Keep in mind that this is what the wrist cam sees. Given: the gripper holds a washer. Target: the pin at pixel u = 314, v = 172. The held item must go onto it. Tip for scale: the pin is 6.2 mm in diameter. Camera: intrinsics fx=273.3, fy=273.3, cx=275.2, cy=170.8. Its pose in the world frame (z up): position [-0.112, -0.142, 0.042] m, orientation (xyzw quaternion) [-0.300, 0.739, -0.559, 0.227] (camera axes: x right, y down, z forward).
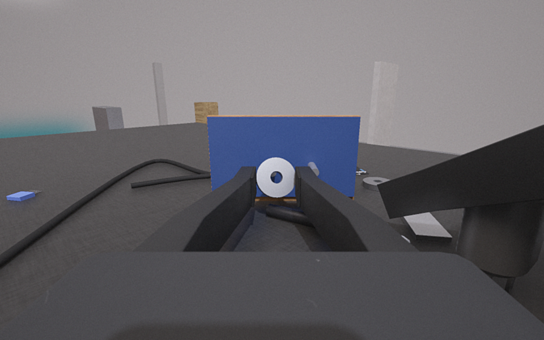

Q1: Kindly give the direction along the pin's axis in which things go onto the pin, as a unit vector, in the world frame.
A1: [0.70, -0.72, 0.00]
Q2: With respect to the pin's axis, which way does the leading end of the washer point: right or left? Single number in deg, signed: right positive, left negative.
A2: -15.8
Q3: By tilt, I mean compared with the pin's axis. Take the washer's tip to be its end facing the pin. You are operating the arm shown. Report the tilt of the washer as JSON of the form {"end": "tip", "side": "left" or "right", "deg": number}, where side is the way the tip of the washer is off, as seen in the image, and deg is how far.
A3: {"end": "tip", "side": "left", "deg": 15.8}
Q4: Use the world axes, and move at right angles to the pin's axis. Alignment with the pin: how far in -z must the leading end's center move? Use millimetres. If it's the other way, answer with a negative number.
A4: -2
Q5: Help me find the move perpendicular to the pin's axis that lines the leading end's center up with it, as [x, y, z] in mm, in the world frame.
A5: [-20.8, -20.2, 2.0]
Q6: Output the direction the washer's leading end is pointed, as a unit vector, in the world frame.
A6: [0.75, -0.52, -0.42]
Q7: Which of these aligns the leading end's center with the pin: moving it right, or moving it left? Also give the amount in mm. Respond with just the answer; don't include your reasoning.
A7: Right, 29 mm
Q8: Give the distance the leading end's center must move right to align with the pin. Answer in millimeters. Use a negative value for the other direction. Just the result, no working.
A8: +29
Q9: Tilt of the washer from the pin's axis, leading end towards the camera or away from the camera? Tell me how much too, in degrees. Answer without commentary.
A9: Away, 22.0 degrees
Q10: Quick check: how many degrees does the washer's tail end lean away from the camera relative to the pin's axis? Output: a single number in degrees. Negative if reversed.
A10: -22.0
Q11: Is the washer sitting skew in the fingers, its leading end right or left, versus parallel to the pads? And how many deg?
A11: Can't tell exactly from this view: probably between 21.0 degrees left and 9.0 degrees right. A closer look or another angle would help.
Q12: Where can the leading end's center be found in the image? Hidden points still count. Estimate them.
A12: (275, 178)
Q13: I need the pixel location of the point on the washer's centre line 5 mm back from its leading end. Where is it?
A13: (276, 177)
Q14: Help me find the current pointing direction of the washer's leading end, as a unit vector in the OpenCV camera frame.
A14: [-0.18, 0.16, 0.97]
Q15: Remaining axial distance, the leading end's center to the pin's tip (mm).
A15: 7 mm
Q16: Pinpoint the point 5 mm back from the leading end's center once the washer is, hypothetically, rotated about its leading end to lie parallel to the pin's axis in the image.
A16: (275, 180)
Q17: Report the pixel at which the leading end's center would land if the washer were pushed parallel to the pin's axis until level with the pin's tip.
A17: (275, 175)
